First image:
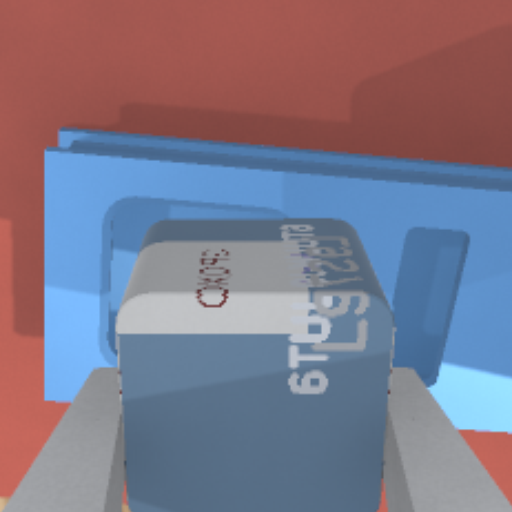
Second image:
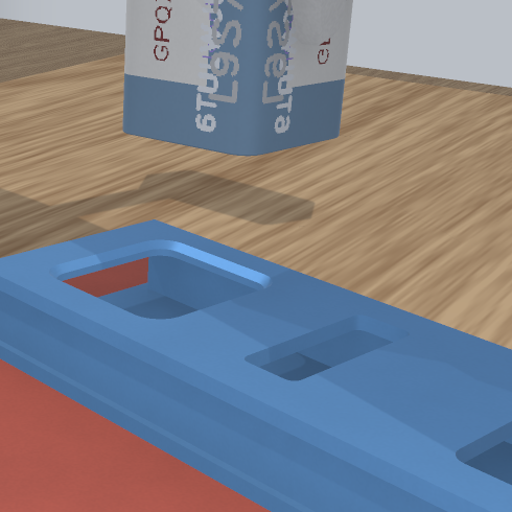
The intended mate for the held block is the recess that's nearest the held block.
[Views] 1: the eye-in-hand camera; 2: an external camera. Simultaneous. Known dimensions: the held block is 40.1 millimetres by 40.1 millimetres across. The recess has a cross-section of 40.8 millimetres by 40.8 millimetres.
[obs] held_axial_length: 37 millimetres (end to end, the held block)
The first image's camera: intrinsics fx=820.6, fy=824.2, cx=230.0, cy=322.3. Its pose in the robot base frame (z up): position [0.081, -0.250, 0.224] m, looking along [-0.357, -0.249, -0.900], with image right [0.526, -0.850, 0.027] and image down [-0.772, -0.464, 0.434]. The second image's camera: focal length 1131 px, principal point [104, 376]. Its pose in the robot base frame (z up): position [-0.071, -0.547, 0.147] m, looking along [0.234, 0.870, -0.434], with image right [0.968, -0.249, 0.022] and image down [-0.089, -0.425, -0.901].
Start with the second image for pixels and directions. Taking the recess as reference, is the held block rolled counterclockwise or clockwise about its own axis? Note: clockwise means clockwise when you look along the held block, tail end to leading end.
Counterclockwise
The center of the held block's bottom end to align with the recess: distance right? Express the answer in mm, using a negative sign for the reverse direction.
-15.4
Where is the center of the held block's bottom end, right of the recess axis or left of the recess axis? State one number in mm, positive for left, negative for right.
-15.4
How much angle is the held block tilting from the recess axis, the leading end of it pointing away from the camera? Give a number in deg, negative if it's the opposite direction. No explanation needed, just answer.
-3
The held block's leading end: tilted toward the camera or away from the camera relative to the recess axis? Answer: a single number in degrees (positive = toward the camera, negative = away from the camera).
3
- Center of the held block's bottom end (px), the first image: [250, 319]
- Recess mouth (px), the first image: [195, 293]
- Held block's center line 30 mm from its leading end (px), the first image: [253, 394]
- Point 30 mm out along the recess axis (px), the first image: [193, 352]
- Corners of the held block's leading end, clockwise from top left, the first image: [141, 218], [361, 218], [349, 411], [151, 411]
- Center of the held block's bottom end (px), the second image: [230, 133]
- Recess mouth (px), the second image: [160, 276]
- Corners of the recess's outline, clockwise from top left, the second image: [47, 270], [163, 239], [273, 281], [156, 319]
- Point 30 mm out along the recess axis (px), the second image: [165, 160]
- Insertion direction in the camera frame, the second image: [-0.02, 0.90, 0.43]
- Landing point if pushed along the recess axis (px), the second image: [220, 277]
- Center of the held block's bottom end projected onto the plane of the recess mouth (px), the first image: [243, 250]
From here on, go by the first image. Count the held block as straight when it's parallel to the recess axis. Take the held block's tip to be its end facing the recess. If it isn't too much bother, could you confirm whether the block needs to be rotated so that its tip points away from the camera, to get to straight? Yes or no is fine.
No
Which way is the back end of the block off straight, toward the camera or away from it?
Toward the camera, by 2°.
